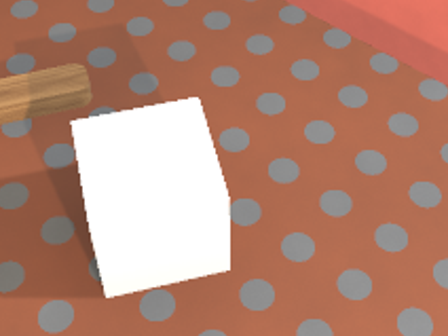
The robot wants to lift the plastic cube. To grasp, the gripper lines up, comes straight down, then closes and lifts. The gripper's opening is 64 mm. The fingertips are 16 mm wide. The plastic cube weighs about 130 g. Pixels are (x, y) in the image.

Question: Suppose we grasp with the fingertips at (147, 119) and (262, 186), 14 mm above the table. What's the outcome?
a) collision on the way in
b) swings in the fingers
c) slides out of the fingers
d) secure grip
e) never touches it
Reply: c
